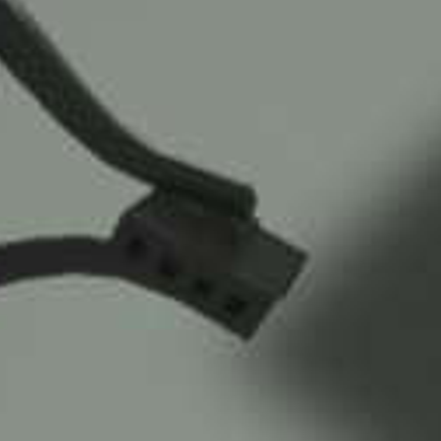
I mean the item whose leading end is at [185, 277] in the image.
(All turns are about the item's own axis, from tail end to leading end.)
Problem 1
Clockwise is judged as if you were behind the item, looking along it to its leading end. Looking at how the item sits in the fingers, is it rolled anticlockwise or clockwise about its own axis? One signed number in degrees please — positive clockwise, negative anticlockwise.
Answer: -10.0
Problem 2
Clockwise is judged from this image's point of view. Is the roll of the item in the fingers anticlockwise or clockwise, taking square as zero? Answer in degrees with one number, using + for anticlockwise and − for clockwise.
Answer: -10.0
